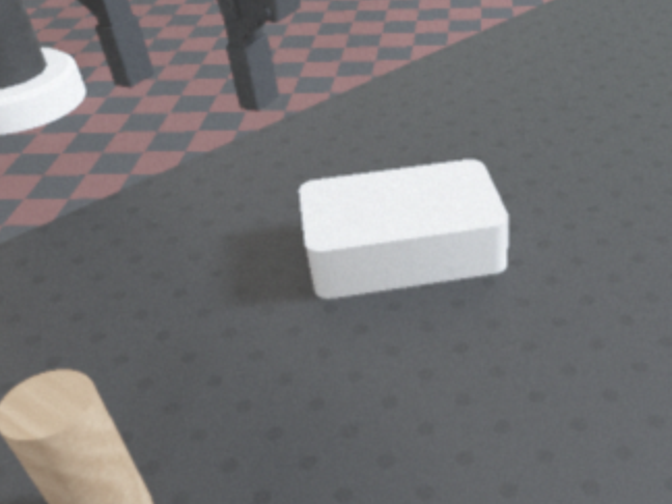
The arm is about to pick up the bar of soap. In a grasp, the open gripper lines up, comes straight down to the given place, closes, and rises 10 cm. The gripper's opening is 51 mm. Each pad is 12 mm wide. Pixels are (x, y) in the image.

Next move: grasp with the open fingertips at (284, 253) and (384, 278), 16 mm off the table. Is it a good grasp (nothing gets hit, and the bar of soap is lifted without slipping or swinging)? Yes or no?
No
